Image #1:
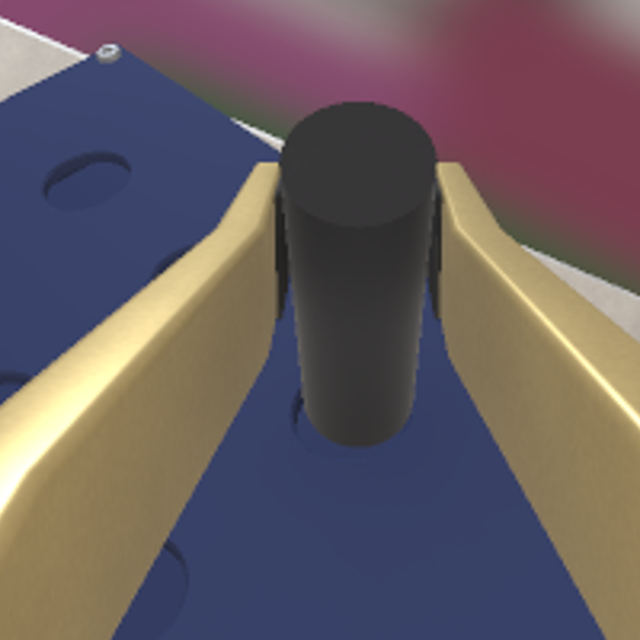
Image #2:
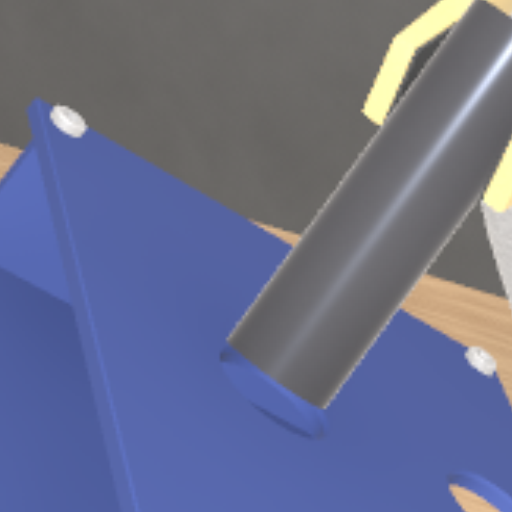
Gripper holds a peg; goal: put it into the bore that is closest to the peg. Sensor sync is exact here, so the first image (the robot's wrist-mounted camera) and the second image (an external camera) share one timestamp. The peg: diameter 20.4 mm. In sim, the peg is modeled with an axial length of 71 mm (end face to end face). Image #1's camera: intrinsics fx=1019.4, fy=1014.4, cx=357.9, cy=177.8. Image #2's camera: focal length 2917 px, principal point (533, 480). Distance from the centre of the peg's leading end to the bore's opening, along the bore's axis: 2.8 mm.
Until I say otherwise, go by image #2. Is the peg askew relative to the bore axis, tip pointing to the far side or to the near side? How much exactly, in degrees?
near side, 15 degrees

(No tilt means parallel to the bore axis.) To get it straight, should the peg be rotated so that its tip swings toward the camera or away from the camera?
Away from the camera
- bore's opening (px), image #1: (351, 409)
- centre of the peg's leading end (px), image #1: (358, 395)
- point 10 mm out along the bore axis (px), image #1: (344, 375)
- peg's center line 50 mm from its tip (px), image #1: (358, 250)
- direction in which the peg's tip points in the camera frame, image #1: [0.00, 0.59, 0.80]
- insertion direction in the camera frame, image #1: [0.12, 0.76, 0.64]
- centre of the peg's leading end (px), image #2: (275, 374)
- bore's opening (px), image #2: (275, 392)
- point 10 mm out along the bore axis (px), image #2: (310, 349)
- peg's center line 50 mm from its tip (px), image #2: (450, 135)
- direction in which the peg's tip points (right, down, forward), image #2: [-0.59, 0.80, 0.07]
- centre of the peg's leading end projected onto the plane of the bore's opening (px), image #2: (265, 386)
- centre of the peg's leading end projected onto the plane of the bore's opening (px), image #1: (360, 404)

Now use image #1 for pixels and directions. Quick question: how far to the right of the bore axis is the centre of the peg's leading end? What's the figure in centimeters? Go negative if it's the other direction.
0.18

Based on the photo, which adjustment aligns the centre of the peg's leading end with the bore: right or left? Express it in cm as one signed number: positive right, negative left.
-0.18
